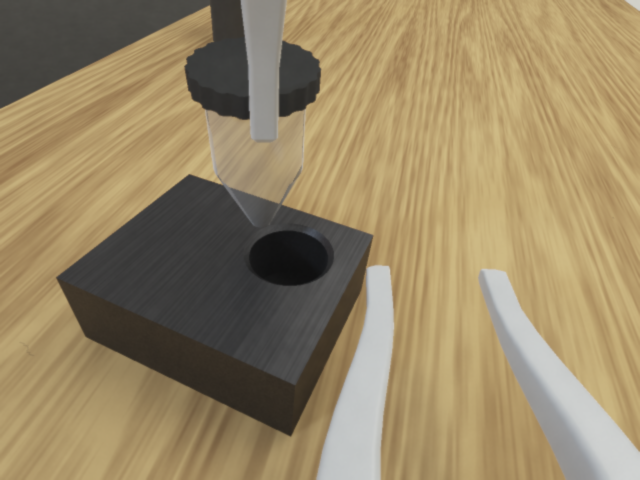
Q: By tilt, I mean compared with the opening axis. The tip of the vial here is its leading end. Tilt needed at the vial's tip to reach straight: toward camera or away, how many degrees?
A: Toward, 5°
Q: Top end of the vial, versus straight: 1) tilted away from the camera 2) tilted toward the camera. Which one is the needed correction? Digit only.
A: 1
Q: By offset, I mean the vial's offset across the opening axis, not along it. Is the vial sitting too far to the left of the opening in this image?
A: Yes
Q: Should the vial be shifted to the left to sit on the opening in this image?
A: No
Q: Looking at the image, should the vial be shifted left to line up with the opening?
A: No
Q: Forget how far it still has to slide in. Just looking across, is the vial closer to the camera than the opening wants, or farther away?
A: farther away
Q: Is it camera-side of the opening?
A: No.
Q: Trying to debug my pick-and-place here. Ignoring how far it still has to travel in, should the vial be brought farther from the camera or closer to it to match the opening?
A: Closer
